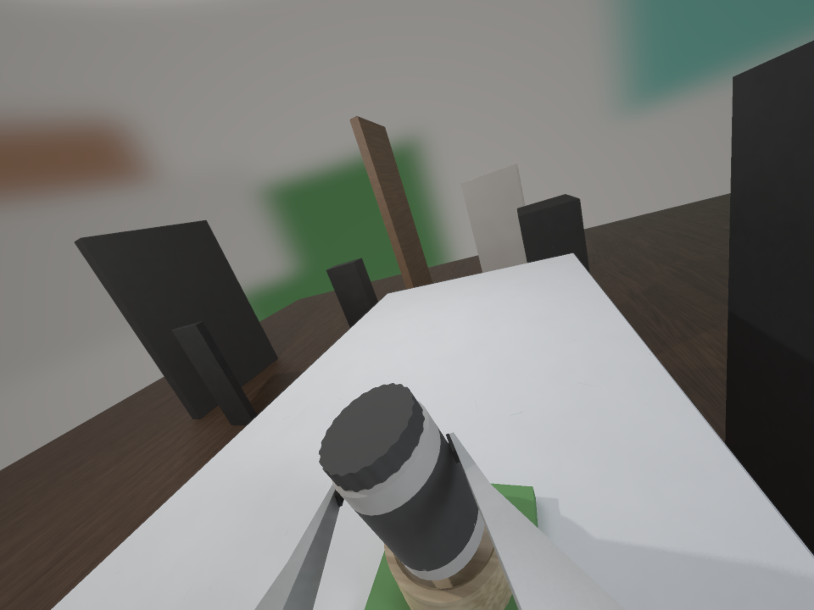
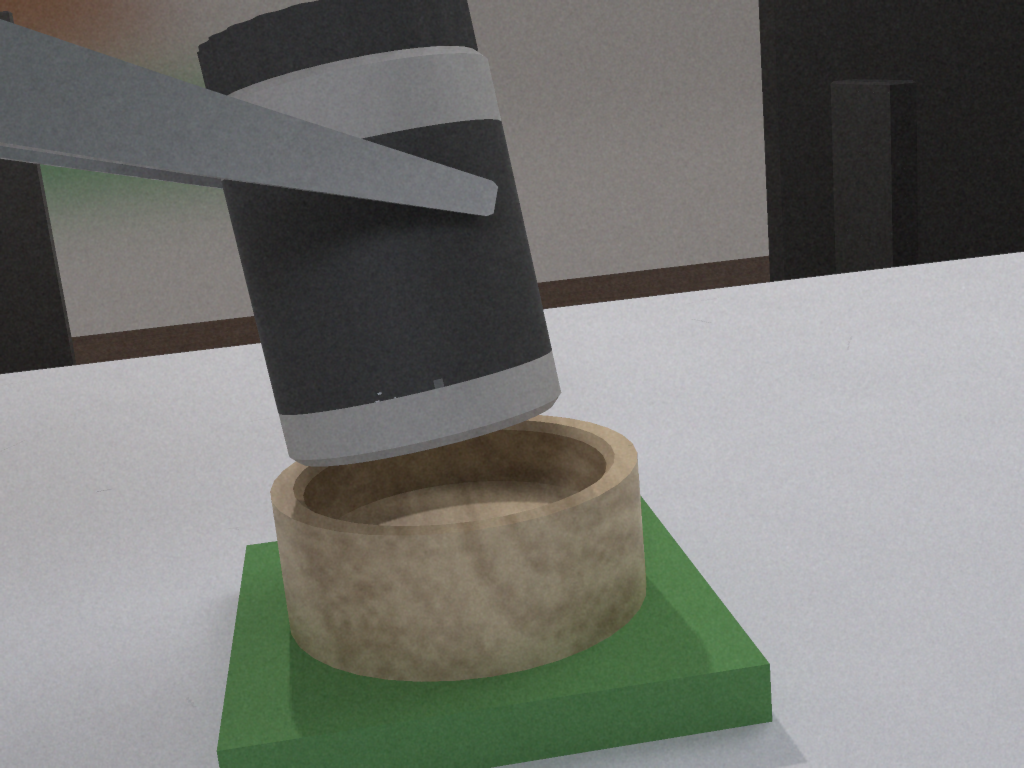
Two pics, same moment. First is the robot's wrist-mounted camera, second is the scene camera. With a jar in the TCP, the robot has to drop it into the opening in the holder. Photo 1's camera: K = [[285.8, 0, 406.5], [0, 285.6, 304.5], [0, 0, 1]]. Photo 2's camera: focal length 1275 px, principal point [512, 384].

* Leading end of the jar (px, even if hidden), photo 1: [439, 519]
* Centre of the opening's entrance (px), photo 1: [442, 521]
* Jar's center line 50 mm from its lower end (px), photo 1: [401, 469]
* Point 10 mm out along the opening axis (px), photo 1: [438, 511]
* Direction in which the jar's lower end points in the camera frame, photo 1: [0.48, 0.82, 0.31]
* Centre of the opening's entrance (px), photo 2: [454, 466]
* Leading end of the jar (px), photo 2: [427, 430]
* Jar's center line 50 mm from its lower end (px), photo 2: [375, 209]
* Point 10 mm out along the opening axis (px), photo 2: [449, 424]
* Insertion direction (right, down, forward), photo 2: [0.09, 0.96, 0.25]
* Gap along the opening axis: 9.9 mm
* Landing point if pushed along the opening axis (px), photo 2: [432, 472]
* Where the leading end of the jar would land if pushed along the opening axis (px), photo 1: [444, 530]

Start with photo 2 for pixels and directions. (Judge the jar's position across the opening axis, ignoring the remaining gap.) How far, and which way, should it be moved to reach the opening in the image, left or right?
5.1 mm right

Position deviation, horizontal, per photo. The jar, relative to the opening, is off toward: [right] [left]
Left

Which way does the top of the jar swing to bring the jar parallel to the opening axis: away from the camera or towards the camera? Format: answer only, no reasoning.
Towards

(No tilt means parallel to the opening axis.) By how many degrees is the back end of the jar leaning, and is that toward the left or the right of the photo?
7°, toward the left.

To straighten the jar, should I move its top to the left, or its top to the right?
Top to the right

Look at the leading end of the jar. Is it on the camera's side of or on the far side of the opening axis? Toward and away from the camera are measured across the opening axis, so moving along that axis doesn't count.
Camera's side

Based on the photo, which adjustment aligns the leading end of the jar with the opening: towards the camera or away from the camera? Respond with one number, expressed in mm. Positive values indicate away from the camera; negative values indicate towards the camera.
+2.6
